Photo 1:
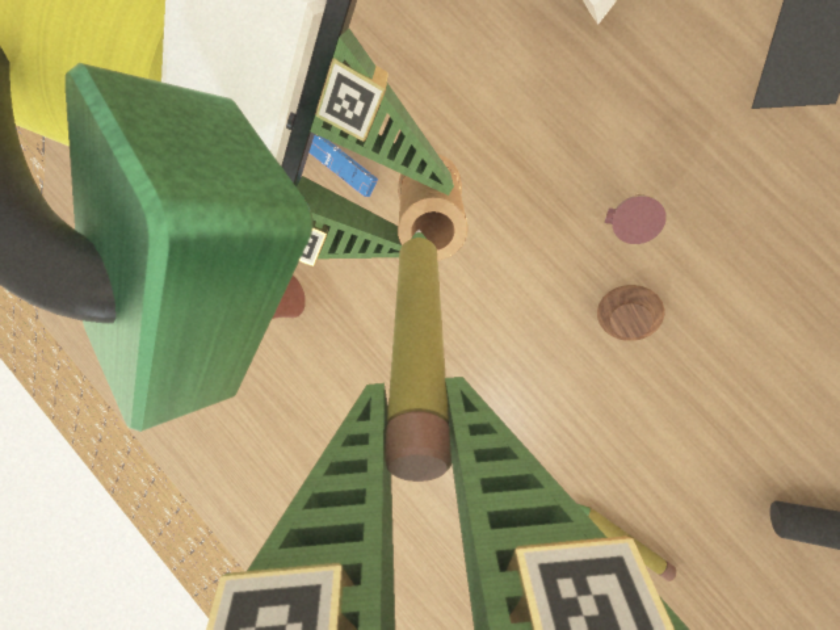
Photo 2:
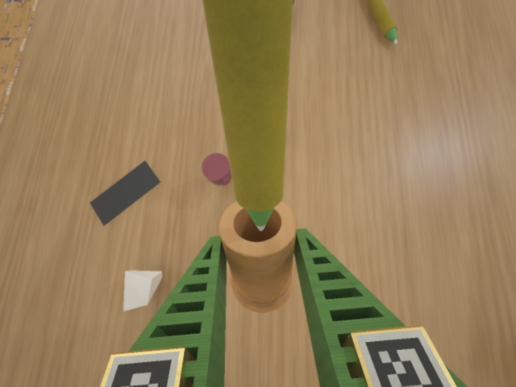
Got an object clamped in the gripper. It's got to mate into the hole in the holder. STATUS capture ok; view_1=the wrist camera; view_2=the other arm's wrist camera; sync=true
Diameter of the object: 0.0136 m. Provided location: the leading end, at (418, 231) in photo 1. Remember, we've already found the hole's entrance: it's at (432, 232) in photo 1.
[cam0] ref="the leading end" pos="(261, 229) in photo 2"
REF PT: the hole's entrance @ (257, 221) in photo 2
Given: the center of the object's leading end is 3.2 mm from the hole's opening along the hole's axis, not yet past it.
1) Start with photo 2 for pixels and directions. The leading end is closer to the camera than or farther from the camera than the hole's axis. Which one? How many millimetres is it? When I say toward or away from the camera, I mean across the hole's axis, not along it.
Closer, 6 mm

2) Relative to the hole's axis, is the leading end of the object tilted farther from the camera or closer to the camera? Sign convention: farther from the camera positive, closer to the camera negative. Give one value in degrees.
0
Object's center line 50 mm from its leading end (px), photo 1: (418, 316)
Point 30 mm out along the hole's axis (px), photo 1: (435, 275)
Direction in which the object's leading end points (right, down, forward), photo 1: [0.00, -0.67, 0.74]
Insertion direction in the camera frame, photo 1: [0.00, -0.67, 0.74]
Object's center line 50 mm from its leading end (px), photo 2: (251, 56)
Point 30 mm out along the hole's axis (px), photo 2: (251, 150)
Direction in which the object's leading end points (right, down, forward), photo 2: [0.05, 0.71, 0.70]
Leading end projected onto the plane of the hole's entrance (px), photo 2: (261, 234)
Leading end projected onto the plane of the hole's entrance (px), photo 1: (418, 227)

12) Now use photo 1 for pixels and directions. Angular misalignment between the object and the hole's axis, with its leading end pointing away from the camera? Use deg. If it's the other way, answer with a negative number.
0

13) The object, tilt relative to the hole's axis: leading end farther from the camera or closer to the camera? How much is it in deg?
0°
